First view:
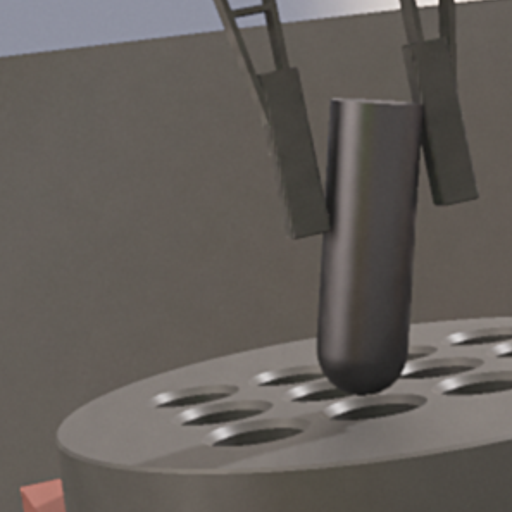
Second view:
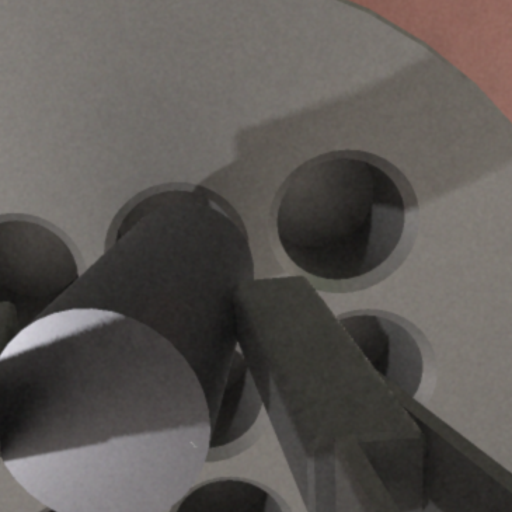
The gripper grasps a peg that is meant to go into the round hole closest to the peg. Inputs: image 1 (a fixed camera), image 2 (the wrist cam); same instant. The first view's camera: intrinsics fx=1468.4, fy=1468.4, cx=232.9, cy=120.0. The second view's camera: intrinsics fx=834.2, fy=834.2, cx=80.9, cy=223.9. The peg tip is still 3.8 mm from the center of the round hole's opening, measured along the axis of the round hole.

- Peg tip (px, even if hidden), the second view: (194, 255)
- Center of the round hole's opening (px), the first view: (373, 406)
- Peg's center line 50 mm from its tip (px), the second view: (140, 344)
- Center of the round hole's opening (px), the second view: (176, 253)
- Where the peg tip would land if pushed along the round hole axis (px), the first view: (361, 409)
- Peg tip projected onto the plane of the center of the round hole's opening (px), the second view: (193, 249)

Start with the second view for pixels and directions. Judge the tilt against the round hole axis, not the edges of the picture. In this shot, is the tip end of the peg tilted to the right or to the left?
It's tilted to the right.

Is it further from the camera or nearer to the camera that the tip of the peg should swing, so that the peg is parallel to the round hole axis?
Nearer

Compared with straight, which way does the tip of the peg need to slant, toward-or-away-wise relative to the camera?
Toward the camera
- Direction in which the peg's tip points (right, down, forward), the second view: [0.26, -0.19, 0.95]
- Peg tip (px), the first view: (359, 394)
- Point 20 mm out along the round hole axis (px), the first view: (361, 327)
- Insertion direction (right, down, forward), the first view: [0.15, 0.99, 0.00]
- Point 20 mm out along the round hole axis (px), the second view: (181, 288)
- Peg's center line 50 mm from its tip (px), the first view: (371, 193)

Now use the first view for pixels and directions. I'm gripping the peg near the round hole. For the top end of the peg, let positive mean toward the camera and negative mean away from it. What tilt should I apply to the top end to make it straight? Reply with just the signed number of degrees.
-2

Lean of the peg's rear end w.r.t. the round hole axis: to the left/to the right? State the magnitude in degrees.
Right, 12°

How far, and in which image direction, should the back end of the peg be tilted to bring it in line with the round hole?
12° to the left
